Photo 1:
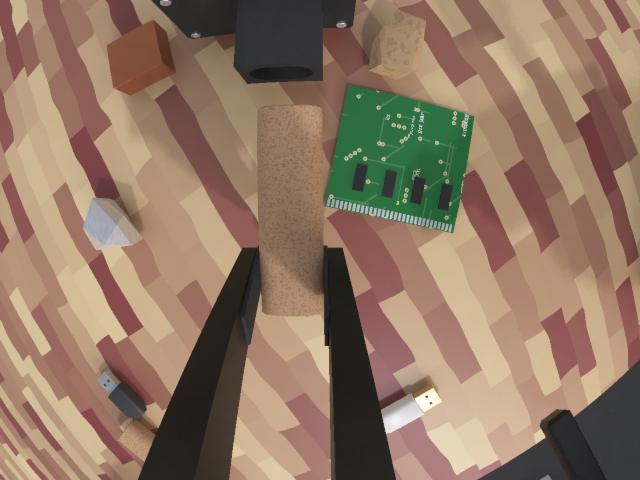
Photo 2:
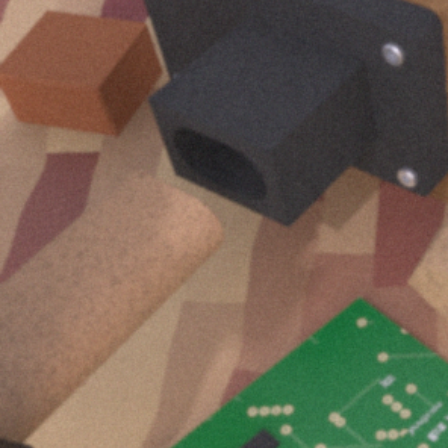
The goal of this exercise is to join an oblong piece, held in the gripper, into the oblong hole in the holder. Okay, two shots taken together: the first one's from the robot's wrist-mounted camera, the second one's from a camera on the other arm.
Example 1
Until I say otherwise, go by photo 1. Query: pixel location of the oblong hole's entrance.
(280, 73)
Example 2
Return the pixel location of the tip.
(289, 108)
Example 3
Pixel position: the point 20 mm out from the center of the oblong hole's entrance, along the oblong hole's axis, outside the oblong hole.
(280, 122)
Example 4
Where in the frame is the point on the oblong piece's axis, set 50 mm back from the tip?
(291, 243)
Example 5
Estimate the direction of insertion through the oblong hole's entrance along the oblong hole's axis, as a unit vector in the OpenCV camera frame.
[0.00, -0.99, -0.13]
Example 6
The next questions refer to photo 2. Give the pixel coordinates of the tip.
(178, 207)
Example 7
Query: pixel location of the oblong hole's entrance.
(219, 164)
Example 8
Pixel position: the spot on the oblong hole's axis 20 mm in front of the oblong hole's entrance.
(151, 225)
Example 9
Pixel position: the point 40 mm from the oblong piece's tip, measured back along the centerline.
(21, 352)
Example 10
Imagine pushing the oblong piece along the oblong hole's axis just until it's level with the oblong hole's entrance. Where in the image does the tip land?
(230, 159)
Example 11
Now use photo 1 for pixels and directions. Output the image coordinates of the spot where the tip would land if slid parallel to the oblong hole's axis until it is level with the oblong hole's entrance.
(290, 70)
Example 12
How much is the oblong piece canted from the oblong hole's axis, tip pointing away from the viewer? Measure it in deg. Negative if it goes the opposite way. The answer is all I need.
0
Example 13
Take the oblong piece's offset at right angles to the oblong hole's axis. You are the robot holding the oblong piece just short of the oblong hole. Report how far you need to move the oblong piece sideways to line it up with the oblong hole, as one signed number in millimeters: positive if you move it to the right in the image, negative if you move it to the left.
-3.5 mm
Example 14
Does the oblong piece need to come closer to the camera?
No.
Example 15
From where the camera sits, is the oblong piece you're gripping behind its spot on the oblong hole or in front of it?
In front
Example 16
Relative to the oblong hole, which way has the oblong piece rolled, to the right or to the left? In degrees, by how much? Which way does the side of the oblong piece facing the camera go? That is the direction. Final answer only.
Right, 2°
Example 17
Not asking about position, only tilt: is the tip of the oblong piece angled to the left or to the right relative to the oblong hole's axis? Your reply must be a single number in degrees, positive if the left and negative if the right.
1
